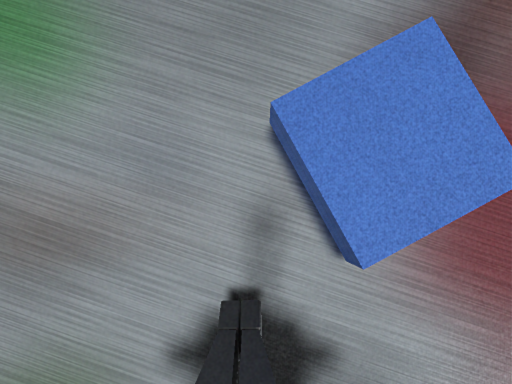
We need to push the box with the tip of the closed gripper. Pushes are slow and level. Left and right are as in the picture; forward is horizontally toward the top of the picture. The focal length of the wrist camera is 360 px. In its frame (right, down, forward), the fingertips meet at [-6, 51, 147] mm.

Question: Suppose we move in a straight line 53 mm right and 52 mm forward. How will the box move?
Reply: It slides, and turns counterclockwise by about 10° (seen from above).

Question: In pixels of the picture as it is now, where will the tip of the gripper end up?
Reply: [369, 189]

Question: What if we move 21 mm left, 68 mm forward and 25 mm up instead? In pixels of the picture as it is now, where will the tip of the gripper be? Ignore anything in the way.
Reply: [179, 137]
